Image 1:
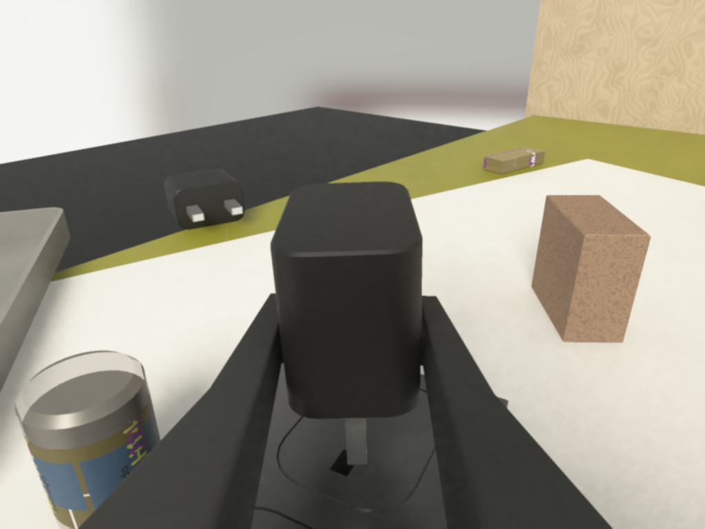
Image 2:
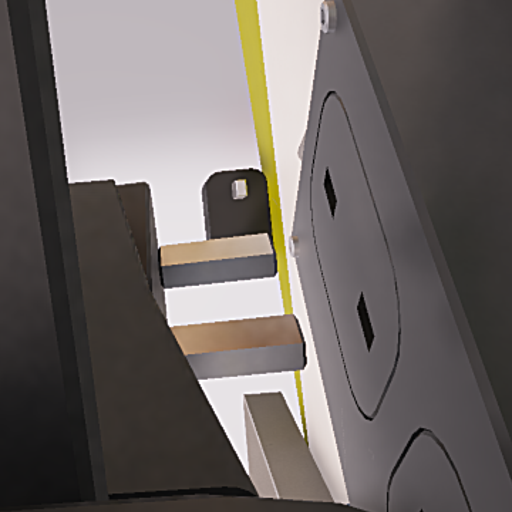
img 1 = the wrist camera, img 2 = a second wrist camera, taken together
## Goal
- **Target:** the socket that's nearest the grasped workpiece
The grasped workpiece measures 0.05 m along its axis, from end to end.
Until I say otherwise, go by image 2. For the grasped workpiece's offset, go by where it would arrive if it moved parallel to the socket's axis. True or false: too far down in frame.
True

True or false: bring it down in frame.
False

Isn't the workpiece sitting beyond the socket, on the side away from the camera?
No

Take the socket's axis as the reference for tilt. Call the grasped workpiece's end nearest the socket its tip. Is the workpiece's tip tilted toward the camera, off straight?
Yes.

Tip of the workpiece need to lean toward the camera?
No

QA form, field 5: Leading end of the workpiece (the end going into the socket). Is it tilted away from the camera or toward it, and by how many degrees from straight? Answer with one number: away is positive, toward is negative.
-2°
